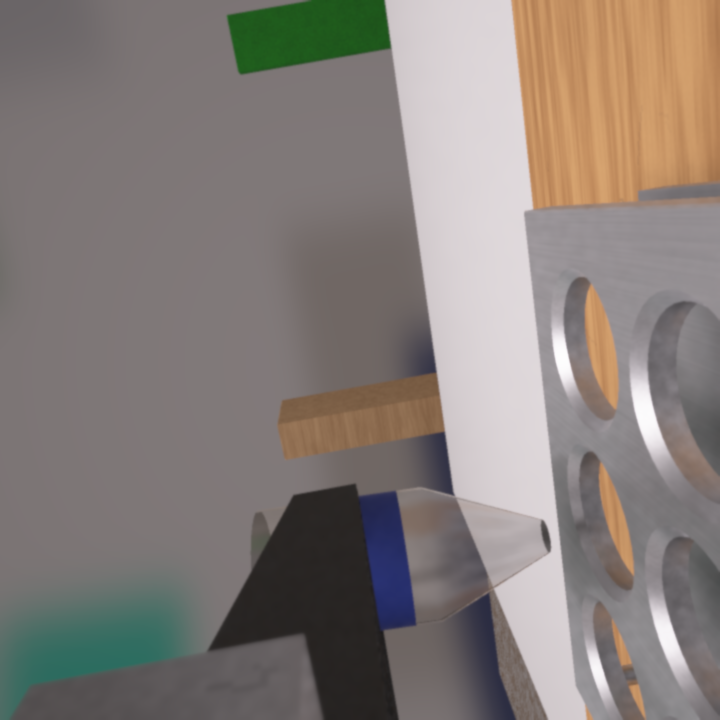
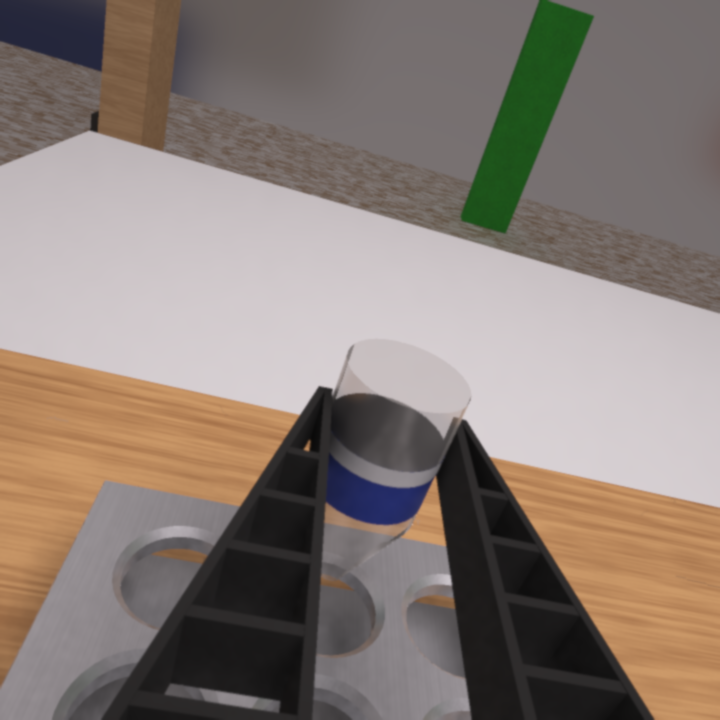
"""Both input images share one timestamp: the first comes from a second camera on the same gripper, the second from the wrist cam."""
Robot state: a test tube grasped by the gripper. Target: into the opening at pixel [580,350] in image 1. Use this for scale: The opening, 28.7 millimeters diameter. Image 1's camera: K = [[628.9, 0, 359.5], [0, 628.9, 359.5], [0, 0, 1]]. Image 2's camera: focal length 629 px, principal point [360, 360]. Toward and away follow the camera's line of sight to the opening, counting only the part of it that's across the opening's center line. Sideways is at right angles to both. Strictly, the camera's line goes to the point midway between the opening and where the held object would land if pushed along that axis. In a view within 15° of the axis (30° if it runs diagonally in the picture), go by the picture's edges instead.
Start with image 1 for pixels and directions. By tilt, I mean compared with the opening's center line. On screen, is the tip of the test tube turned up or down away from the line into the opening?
down
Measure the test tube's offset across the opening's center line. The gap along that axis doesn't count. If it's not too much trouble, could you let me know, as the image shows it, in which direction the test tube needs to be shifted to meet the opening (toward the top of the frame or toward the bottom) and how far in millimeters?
Toward the top of the frame, 35 mm
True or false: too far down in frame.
True
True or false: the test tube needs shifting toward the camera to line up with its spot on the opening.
True
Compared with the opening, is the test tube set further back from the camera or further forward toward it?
Further back
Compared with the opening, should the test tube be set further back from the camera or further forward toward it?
Further forward
